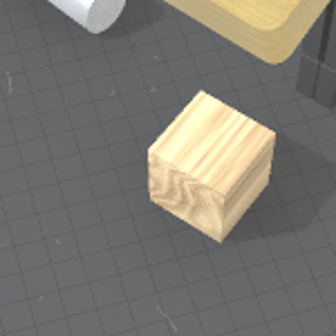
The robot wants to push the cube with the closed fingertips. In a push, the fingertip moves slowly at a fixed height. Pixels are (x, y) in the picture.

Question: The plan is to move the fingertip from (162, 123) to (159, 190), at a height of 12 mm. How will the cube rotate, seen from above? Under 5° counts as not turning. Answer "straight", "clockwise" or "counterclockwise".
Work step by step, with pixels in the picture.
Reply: In the picture, it goes mostly down.
The center of mass is at (210, 167). Projected to the push's height, it's at (210, 175).
The push's line passes left of the center of mass.
Pushing down, left of the center of mass, turns it counterclockwise.
Answer: counterclockwise
